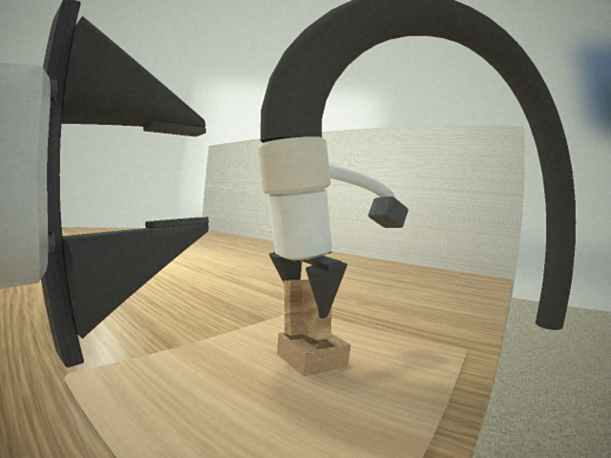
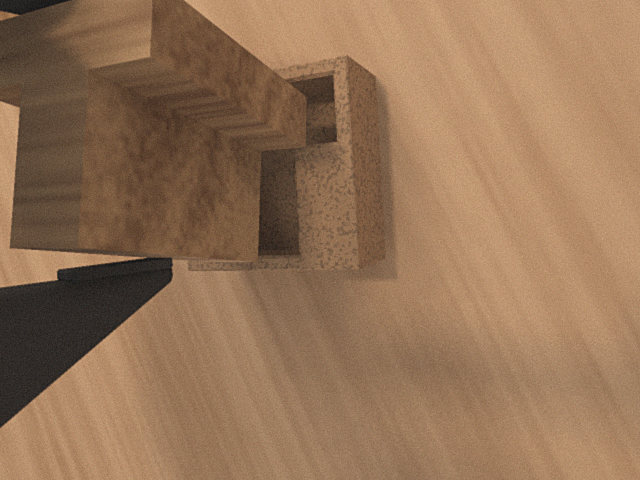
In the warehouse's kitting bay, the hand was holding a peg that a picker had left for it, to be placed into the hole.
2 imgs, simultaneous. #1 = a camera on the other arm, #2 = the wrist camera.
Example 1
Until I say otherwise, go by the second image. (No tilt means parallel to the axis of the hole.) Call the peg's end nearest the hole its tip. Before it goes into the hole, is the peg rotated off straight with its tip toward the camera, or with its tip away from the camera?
It's rotated with its tip toward the camera.
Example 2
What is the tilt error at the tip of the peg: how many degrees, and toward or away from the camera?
2° toward the camera
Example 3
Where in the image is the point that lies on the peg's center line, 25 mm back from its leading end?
(169, 162)
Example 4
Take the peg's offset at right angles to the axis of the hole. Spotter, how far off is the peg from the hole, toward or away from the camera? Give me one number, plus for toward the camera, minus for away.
-3.7 mm
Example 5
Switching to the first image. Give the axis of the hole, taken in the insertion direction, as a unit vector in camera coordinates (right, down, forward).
[-0.08, 0.99, 0.06]
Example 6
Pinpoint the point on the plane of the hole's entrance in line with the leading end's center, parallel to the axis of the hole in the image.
(312, 340)
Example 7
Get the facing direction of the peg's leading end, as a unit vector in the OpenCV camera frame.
[0.01, 1.00, -0.08]
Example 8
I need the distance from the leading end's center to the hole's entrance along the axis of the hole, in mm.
6.6
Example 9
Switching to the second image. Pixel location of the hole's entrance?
(259, 172)
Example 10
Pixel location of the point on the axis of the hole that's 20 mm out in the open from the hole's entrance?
(216, 169)
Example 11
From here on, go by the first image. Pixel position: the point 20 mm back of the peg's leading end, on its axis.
(312, 314)
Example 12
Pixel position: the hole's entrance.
(314, 338)
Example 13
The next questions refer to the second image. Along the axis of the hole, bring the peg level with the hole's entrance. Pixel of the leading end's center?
(247, 184)
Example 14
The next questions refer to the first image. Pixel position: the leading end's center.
(312, 334)
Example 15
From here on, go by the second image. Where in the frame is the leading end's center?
(233, 183)
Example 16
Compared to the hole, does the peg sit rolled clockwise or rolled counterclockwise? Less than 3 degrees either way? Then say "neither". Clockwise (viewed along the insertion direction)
neither
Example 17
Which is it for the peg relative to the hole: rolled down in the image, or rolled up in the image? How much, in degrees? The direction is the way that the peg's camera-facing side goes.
1 degree down
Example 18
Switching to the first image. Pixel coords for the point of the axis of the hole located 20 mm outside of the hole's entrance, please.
(315, 320)
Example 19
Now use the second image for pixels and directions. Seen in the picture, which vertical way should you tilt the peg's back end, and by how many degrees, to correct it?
Down, 9°
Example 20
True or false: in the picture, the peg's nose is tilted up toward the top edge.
False
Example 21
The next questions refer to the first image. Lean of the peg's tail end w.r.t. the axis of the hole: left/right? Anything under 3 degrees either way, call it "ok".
Left
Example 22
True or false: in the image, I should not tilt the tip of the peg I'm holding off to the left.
False
